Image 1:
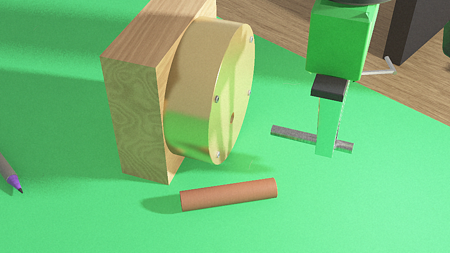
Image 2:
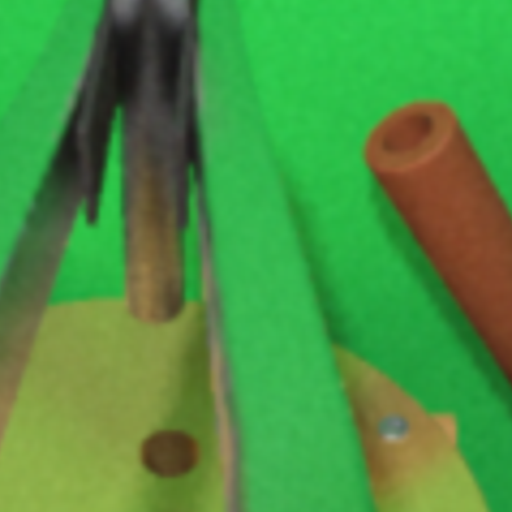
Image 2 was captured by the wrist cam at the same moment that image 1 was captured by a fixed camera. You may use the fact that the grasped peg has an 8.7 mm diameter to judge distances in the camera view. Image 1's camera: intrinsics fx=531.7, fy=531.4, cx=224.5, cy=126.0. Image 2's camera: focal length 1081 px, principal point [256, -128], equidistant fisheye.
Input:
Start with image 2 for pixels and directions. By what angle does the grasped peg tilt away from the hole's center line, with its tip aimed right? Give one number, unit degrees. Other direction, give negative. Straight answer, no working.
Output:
-1

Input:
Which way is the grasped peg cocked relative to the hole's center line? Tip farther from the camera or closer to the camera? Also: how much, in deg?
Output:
1° farther

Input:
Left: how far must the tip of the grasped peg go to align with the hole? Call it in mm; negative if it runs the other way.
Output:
-0.8

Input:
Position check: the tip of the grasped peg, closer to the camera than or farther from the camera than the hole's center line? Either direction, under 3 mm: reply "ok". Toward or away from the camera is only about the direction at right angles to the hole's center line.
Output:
Farther

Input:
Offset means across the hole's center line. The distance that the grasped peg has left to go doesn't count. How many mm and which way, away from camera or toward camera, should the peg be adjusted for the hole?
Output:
4.2 mm toward the camera.
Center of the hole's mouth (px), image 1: [232, 118]
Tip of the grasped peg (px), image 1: [272, 129]
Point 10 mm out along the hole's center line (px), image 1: [243, 120]
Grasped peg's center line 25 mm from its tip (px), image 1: [302, 136]
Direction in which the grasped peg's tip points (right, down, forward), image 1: [-0.93, -0.22, 0.28]
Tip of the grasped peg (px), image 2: [155, 302]
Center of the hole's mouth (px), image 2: [169, 453]
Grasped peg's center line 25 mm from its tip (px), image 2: [152, 177]
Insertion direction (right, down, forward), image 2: [-0.02, 0.91, 0.41]
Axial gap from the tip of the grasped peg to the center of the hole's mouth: 33.5 mm
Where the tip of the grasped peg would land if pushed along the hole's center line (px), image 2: [164, 433]
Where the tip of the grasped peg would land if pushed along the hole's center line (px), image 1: [232, 120]

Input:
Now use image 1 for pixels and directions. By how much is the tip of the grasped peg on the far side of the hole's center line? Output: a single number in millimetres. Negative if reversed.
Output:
3.8
